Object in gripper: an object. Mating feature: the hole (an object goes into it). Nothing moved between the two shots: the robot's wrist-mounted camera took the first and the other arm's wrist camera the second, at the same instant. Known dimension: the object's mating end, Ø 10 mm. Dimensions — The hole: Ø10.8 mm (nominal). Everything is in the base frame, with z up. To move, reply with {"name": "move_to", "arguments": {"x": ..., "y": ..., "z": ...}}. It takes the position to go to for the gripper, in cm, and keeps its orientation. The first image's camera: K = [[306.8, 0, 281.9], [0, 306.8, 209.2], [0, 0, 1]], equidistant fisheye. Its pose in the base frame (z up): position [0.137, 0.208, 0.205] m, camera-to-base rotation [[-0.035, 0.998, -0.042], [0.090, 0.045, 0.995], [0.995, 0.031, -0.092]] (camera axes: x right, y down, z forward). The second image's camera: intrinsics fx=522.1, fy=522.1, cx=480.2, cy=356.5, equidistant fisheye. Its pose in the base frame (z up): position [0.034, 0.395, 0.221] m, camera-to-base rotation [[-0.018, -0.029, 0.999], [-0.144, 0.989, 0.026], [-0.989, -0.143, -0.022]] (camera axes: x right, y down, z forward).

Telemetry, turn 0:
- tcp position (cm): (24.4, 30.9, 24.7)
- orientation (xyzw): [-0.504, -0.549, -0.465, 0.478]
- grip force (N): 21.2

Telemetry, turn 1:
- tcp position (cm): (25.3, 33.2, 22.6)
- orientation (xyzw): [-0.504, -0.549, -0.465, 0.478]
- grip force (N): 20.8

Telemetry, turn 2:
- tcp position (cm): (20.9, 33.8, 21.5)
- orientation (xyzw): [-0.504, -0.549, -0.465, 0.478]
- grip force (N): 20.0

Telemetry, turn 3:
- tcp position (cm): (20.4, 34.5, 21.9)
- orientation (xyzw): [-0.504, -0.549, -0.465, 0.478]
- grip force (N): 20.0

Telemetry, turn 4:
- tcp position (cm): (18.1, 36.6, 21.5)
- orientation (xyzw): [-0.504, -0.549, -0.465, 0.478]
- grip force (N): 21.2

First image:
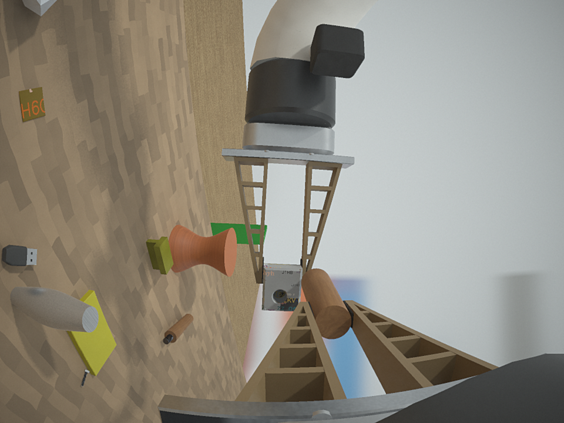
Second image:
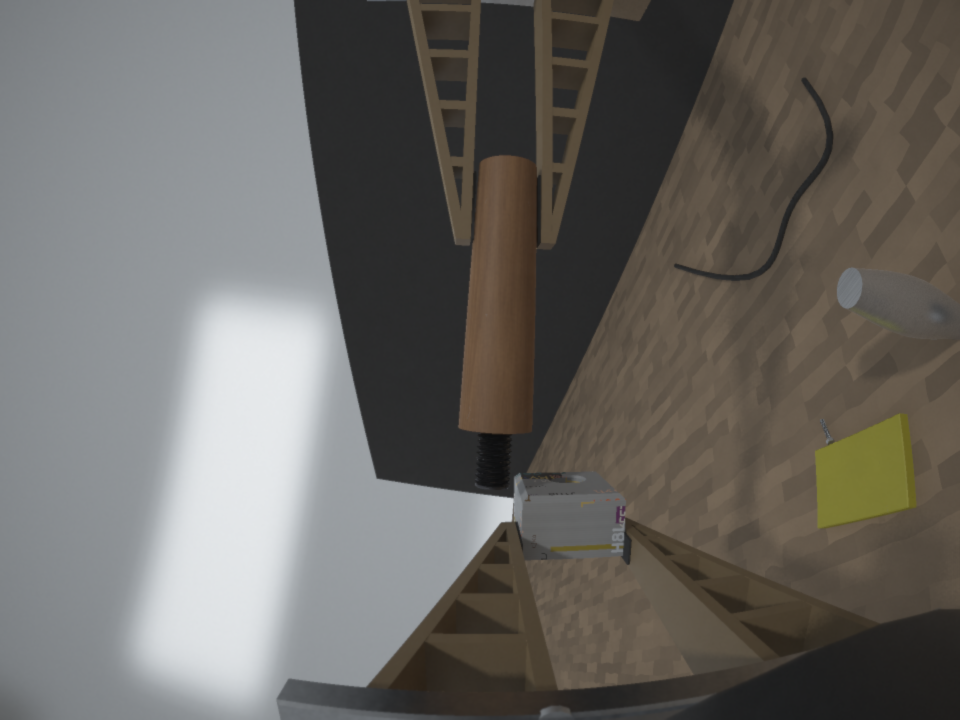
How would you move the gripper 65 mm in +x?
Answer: {"name": "move_to", "arguments": {"x": 24.6, "y": 36.6, "z": 21.5}}

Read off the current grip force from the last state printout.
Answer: 21.2 N
